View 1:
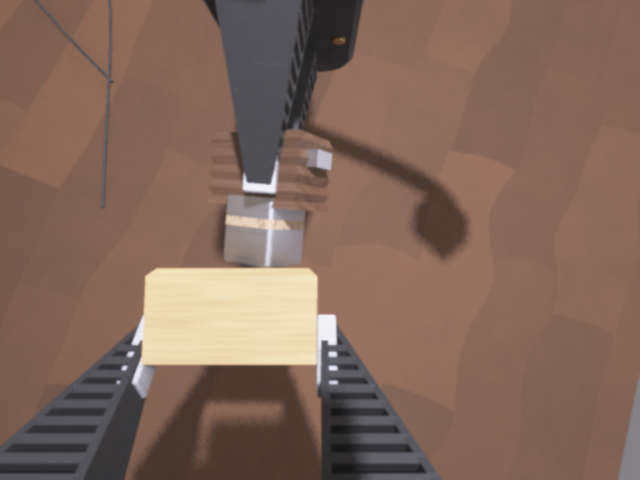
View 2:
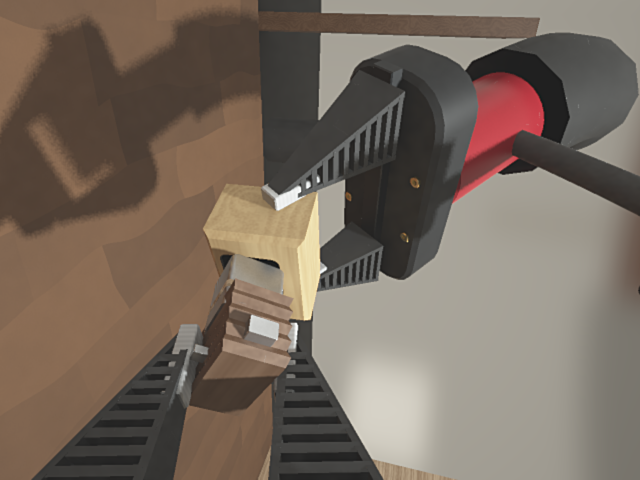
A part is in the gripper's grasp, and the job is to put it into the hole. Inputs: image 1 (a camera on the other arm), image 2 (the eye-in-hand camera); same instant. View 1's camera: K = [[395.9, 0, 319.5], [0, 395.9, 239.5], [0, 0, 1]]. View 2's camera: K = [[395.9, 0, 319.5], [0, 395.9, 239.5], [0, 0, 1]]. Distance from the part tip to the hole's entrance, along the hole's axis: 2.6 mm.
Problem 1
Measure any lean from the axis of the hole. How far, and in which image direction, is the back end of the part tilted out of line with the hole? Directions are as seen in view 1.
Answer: 3° to the right
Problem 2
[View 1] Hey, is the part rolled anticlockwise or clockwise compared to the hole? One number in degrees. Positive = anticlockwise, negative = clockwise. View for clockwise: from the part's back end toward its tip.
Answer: -30
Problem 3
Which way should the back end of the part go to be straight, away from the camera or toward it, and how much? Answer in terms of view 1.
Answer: Away from the camera, 11 degrees.
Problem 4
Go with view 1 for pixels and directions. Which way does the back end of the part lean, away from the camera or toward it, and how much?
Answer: Toward the camera, 11 degrees.
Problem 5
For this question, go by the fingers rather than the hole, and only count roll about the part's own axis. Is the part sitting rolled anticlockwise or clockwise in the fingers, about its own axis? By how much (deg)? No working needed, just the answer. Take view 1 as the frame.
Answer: 30° clockwise
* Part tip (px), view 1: (263, 262)
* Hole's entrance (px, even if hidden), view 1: (255, 270)
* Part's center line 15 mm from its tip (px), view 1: (266, 220)
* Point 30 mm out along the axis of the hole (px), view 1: (257, 186)
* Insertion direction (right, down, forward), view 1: [0.00, 0.99, -0.11]
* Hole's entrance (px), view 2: (252, 276)
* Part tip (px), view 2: (249, 277)
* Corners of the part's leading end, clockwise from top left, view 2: (234, 252), (284, 270), (262, 299), (216, 284)
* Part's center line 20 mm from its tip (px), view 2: (242, 321)
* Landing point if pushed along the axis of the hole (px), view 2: (251, 272)
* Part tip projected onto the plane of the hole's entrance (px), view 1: (263, 270)
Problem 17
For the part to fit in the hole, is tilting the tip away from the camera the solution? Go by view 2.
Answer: No
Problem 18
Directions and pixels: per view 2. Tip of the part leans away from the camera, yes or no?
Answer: Yes
